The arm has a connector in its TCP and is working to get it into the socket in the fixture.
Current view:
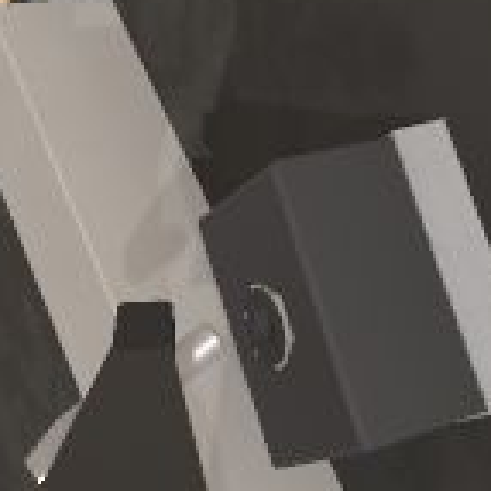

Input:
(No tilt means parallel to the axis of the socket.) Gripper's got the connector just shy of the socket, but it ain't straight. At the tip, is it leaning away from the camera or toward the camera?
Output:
Toward

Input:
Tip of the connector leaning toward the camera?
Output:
Yes

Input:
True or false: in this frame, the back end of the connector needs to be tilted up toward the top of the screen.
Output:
True

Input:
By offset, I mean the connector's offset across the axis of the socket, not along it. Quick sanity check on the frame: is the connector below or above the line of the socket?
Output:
Above

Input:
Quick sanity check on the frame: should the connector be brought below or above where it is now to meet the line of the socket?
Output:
Below
